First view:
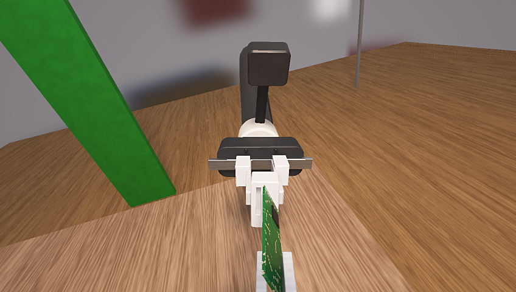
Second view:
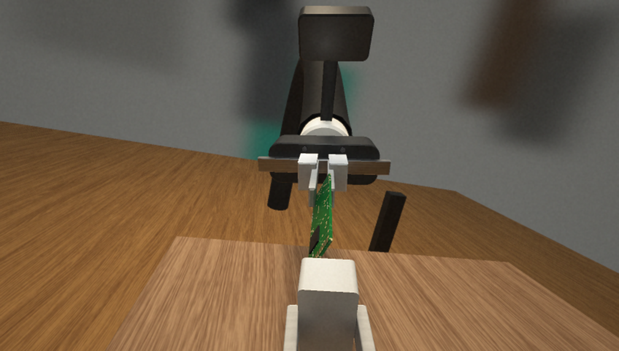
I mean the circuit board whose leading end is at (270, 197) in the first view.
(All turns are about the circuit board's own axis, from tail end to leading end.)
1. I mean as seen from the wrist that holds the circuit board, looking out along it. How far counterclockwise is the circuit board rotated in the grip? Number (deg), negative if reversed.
25
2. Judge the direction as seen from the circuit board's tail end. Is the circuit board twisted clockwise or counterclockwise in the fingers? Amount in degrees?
25 deg counterclockwise
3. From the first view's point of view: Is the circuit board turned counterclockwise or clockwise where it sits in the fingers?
counterclockwise
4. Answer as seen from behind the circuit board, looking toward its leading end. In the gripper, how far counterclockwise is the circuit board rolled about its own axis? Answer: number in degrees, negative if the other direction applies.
25
